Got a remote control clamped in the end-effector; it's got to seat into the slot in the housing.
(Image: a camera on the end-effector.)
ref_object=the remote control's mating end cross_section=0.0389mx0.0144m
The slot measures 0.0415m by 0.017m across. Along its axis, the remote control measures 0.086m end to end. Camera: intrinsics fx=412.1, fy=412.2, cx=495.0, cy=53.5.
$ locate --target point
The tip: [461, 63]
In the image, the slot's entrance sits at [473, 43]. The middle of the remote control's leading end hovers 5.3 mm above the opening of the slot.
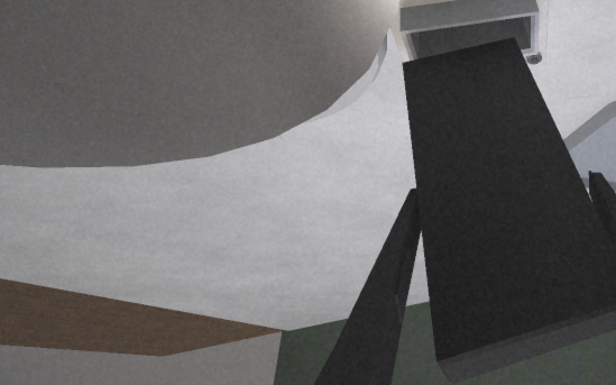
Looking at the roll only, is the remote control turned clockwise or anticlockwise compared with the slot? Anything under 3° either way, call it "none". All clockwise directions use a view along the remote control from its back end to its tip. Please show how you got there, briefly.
Across its tip, its midline runs from [409, 75] to [512, 51]
Matched to the slot, that would run from [409, 75] to [512, 51]
So it's rolled about 0°
Answer: none

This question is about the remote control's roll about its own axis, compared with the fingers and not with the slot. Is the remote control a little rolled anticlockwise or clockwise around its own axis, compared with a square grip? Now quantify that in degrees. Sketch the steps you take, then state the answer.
Across its tip, its midline runs from [409, 75] to [512, 51]
Square in the fingers, that would run from [408, 74] to [512, 52]
So it's rolled about 1° anticlockwise
Answer: 1° anticlockwise

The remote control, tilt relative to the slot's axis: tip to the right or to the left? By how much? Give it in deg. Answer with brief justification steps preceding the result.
Tip at [461, 63]
50 mm back along its center line: [496, 185]
If it were straight, that would be at [478, 203]
The difference has a component of 20.6 px to the right
At about 3.76 px/mm, that's 20.6 / 3.76 = 5.5 mm
Its back end leans asin(5.5 / 50) = 6° that way, so its tip points to the left
Answer: 6° left

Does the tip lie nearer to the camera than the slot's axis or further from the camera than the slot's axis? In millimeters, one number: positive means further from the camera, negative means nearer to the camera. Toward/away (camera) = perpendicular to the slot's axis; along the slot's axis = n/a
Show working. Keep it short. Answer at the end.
Tip at [461, 63], slot at [473, 43]
Gap along the axis ≈ 5.3 mm
Pushed straight in, it lands at [460, 52]
Its miss has a component of 7.0 px further from the camera
Scale that way ≈ 1.87 px/mm
Offset = 7.0 / 1.87 = 3.7 mm
Answer: 3.7

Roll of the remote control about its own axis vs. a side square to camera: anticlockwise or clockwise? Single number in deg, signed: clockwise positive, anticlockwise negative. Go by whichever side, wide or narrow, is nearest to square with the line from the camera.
4

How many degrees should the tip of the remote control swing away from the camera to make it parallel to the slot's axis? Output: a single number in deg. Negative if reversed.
-9

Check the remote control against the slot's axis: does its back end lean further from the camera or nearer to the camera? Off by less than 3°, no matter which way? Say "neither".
nearer

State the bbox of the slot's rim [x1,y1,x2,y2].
[409, 18, 531, 67]

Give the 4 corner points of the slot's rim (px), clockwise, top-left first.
[409, 35], [531, 18], [531, 50], [419, 67]

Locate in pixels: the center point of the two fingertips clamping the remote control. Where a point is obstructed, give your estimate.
[506, 189]

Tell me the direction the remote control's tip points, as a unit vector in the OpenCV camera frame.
[-0.24, -0.62, 0.75]

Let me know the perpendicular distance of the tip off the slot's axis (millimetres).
6.2

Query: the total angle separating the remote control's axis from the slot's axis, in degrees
11
